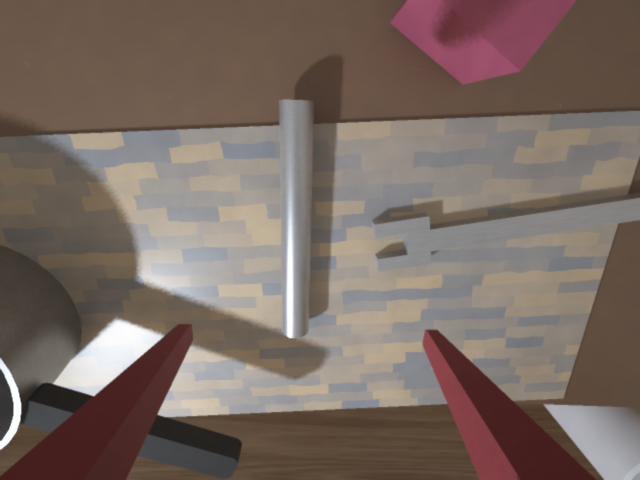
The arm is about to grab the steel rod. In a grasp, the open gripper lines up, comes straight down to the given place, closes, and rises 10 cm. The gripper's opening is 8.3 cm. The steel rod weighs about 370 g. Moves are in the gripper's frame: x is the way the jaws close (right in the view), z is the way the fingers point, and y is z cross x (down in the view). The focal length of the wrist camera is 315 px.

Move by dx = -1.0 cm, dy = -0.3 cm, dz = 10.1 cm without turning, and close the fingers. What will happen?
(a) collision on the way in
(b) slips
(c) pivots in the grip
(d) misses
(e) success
e

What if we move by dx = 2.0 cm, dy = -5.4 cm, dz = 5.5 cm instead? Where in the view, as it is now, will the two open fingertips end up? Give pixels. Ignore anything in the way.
[267, 159] and [445, 166]

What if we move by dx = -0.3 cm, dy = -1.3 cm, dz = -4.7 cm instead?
[84, 423] and [492, 428]

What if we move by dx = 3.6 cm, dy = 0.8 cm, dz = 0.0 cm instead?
[292, 350] and [513, 355]

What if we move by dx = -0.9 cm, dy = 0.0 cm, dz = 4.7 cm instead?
[207, 270] and [374, 275]

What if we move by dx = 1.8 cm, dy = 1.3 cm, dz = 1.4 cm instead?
[251, 336] and [449, 341]

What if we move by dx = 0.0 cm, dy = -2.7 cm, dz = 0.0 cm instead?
[184, 262] and [436, 270]

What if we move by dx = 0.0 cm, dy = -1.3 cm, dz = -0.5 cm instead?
[183, 306] and [434, 312]

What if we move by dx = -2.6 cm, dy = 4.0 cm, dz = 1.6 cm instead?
[153, 381] and [340, 384]
